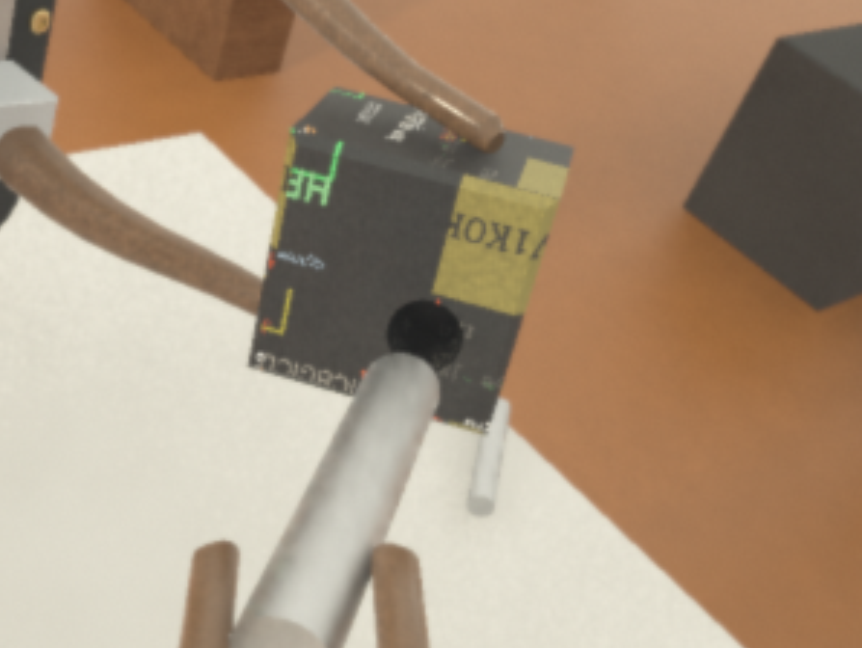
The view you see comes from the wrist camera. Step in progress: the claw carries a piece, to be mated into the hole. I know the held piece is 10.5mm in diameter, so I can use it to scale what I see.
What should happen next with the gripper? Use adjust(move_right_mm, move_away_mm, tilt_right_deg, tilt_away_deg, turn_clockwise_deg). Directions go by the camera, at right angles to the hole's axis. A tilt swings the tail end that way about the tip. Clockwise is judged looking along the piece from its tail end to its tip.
adjust(0.0, 0.0, 0, 0, 0)
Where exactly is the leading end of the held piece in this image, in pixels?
(401, 389)
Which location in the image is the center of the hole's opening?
(424, 336)
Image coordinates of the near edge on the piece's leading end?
(415, 356)
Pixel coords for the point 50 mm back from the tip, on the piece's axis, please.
(310, 592)
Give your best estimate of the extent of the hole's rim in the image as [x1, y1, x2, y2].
[386, 300, 462, 372]
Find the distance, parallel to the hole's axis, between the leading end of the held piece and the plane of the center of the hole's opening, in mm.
18.8 mm
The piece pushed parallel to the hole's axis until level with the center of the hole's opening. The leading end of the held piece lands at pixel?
(424, 336)
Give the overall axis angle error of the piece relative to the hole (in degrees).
0°
